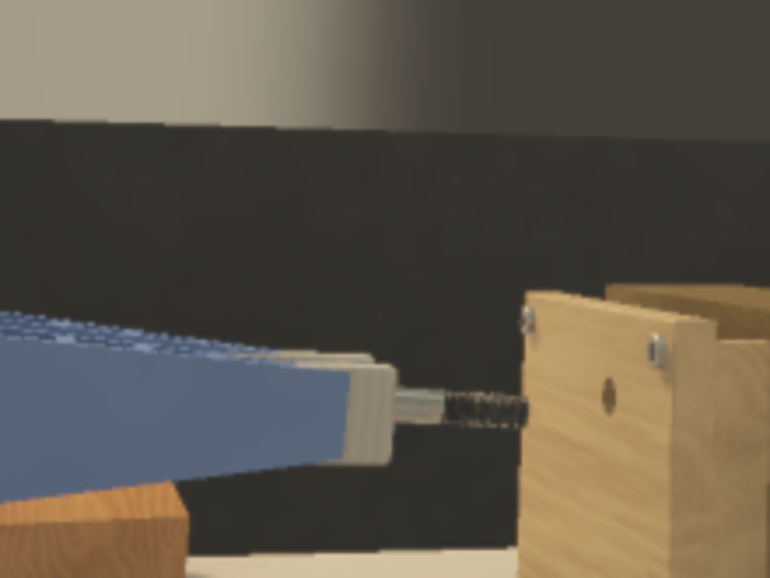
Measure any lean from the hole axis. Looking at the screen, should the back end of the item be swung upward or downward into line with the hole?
downward

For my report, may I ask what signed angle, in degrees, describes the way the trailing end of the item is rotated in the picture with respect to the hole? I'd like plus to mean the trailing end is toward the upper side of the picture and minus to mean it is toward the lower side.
+4.9°

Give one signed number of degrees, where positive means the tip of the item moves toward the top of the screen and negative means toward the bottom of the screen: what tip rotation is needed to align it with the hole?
4.9

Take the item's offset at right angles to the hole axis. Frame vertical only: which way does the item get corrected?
Toward the top

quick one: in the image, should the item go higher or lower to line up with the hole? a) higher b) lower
a

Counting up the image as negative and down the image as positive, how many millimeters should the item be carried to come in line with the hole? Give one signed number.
-2.5 mm
